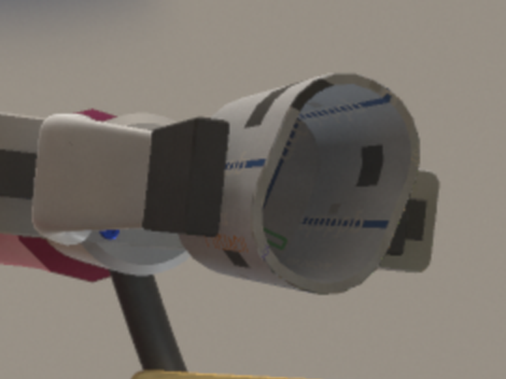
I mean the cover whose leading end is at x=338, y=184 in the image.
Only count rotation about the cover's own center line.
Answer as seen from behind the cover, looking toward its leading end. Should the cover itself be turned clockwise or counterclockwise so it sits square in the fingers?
clockwise
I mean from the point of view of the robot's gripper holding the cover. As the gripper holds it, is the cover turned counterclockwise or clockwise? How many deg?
counterclockwise, 18°
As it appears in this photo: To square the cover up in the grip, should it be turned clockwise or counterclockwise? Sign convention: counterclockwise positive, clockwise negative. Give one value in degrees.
+18
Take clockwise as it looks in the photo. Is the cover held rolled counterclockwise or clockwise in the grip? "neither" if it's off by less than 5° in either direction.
clockwise
